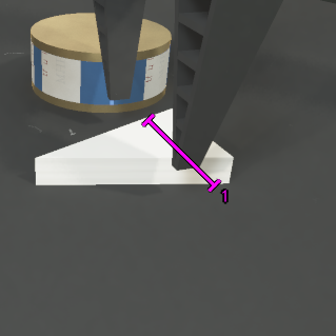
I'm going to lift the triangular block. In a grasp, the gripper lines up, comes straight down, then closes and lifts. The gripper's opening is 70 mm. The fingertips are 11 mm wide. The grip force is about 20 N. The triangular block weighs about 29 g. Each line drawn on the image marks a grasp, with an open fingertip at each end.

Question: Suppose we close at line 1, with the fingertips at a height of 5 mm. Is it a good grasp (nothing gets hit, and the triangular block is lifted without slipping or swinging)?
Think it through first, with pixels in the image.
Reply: Open fingertips: (148, 120) and (214, 185)
Way in: clear.
The fingers overlap it by 9 mm from their tips.
Width at the pads: 52 mm
Once gripped, the pads press on it about 20° from head-on.
Weight: about 29 g
Center of mass: (148, 152), 17 mm horizontally from the middle of where it's gripped
The pads can hold that.
Answer: Yes
